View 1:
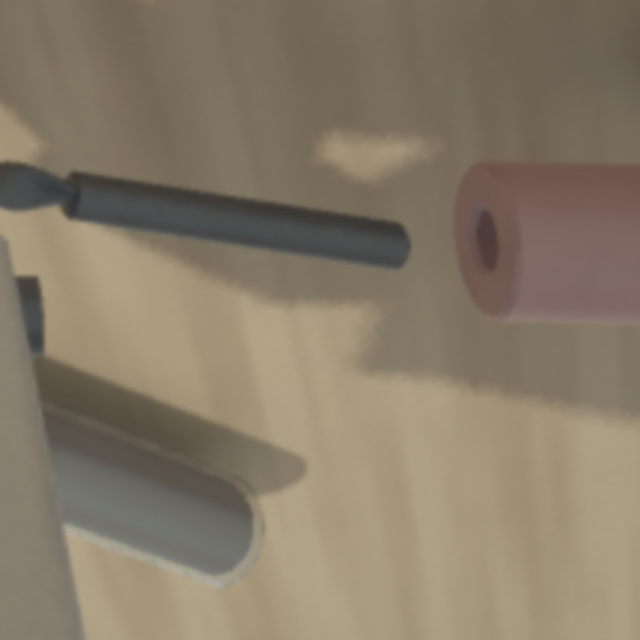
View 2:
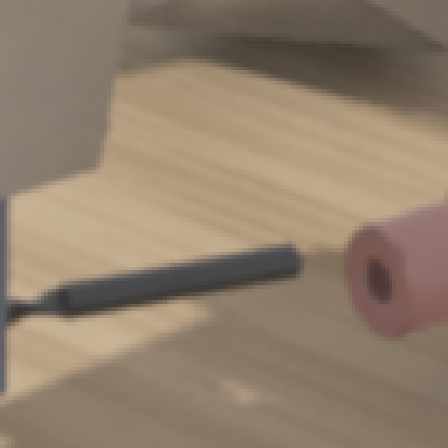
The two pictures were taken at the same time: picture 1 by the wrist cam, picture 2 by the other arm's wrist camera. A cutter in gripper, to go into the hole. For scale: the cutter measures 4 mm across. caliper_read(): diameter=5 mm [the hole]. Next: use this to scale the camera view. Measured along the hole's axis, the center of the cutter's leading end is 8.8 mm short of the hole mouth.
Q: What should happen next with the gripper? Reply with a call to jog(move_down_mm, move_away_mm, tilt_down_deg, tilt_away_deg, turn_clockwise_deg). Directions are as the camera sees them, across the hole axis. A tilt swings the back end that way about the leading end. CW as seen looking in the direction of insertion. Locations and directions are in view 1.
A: jog(-0.7, 5.2, 7, 10, 0)
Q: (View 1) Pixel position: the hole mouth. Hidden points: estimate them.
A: (483, 239)
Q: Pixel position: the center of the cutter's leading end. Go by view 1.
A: (399, 246)
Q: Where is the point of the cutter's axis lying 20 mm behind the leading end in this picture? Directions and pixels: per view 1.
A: (164, 209)
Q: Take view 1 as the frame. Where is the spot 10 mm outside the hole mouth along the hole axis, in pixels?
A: (361, 237)
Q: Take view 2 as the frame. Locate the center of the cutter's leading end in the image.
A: (296, 259)
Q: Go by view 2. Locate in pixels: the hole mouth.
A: (376, 283)
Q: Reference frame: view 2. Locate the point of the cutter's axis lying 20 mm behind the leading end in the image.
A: (129, 290)
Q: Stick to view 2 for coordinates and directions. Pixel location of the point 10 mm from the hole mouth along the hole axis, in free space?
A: (306, 306)
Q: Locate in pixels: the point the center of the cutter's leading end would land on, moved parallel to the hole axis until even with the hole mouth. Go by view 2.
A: (358, 240)
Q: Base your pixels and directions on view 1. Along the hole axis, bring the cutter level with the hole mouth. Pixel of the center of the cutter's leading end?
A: (510, 249)
